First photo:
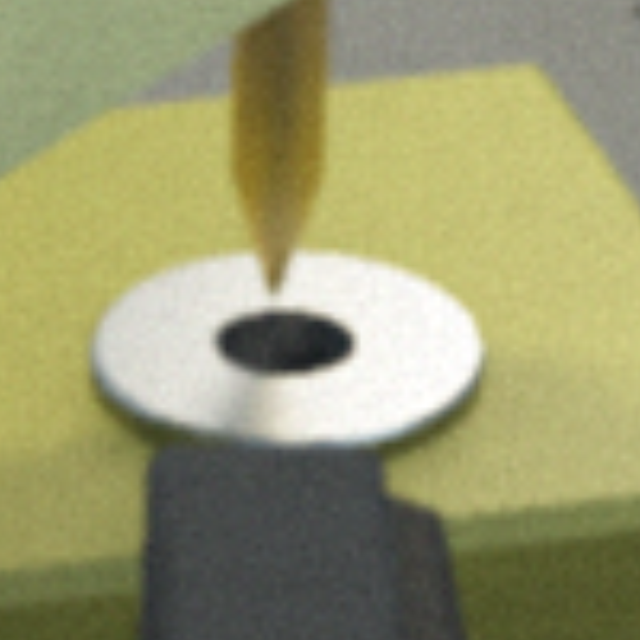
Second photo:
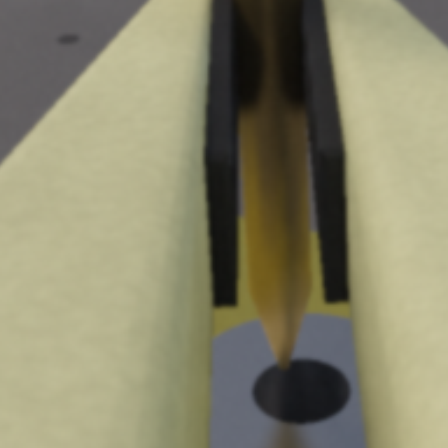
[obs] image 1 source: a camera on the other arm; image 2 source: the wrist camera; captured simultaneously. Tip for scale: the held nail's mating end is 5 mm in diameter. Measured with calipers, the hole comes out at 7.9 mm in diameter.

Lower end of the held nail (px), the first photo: [273, 295]
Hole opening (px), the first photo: [285, 342]
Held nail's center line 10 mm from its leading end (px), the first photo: [278, 127]
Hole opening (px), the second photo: [301, 390]
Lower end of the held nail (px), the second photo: [283, 366]
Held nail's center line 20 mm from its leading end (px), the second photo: [274, 146]
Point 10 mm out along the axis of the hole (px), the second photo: [297, 285]
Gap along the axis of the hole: 2.2 mm
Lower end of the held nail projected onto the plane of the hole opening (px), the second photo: [284, 389]
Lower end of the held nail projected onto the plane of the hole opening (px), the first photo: [273, 331]

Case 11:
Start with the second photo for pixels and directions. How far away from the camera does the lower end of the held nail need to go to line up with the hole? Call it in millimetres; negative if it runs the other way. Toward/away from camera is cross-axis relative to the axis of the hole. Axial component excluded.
-0.2

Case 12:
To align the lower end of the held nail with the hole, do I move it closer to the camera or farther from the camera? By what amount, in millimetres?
0.2 mm closer

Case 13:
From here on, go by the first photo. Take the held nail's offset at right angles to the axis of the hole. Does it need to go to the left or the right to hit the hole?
right
